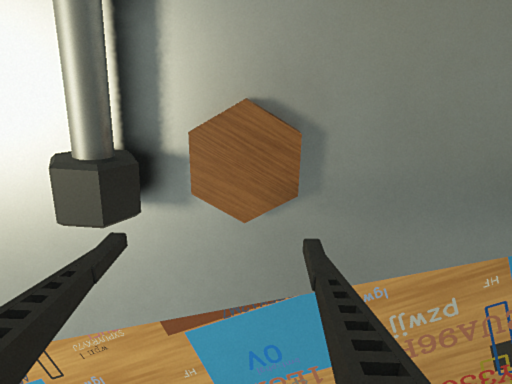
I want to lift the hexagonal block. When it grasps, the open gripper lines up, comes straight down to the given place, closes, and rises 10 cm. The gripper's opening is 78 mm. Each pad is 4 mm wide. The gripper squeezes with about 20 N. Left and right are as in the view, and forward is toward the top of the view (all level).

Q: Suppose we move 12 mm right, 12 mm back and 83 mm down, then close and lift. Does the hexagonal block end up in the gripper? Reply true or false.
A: false

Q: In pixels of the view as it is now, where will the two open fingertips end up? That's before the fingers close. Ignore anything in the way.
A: (194, 200) and (304, 204)

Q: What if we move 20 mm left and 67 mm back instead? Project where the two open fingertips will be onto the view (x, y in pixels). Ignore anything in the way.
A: (105, 357) and (257, 362)

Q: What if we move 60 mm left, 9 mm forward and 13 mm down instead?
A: (11, 208) and (173, 213)
